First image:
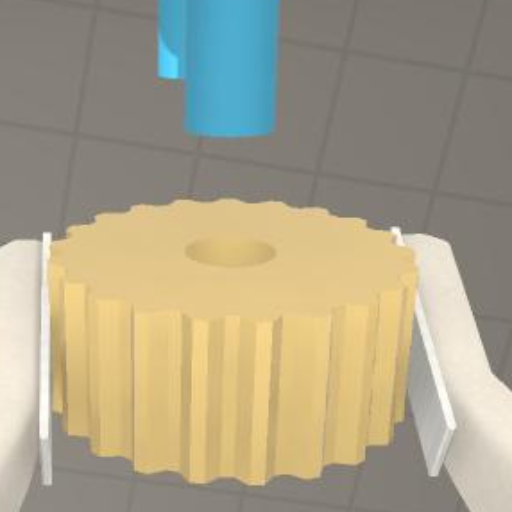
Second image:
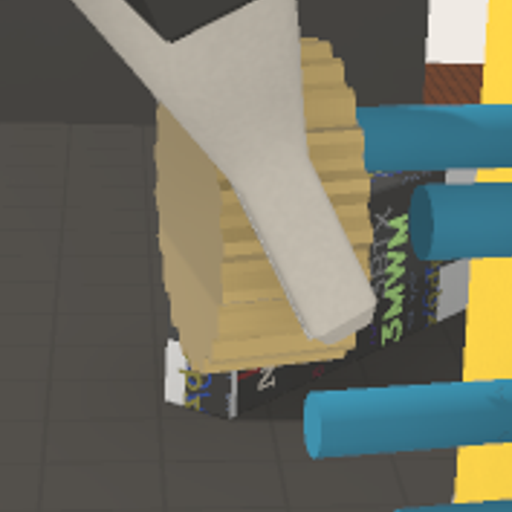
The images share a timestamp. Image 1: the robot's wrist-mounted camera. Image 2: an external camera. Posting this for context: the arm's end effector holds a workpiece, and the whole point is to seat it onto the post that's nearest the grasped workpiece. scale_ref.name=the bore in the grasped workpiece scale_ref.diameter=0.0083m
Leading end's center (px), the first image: [230, 251]
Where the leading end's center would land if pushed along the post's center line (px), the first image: [233, 135]

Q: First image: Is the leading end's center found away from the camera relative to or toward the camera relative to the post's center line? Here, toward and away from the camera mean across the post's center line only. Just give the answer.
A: Toward

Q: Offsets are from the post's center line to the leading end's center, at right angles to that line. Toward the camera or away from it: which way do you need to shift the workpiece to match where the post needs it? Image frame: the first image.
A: Away
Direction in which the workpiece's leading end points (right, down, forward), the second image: [0.93, -0.04, 0.37]
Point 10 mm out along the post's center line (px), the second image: [330, 226]
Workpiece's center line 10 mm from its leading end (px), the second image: [231, 204]
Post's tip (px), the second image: [421, 222]
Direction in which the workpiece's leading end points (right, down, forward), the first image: [-0.01, -0.92, -0.39]
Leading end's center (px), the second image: [326, 196]
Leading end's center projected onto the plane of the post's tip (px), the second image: [422, 193]
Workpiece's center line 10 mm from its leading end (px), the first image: [227, 351]
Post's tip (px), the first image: [229, 128]

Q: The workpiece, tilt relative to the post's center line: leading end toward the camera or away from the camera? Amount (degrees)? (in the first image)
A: Toward, 3°

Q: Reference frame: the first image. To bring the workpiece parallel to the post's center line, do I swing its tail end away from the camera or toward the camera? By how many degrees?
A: Toward, 3°
